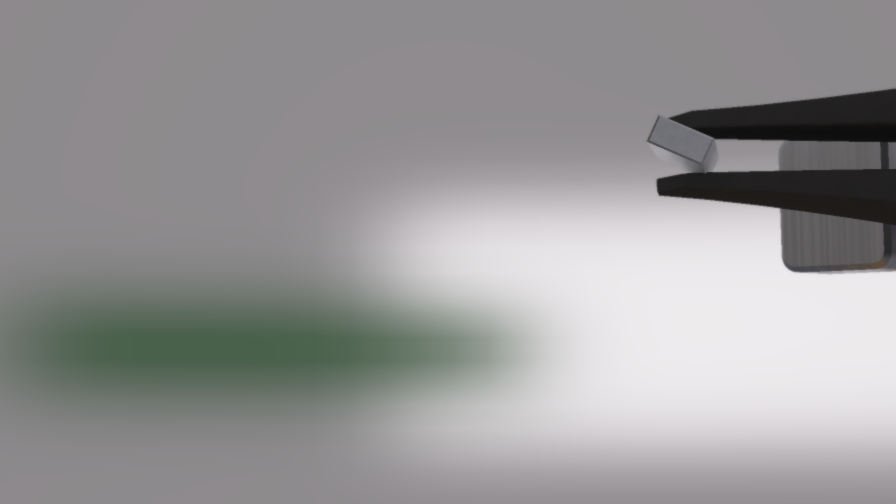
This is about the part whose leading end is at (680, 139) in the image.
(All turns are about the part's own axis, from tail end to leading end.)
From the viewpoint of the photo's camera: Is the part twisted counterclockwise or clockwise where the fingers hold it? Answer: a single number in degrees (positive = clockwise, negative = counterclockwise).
26

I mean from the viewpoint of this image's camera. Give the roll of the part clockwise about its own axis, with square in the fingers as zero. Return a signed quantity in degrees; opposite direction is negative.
26
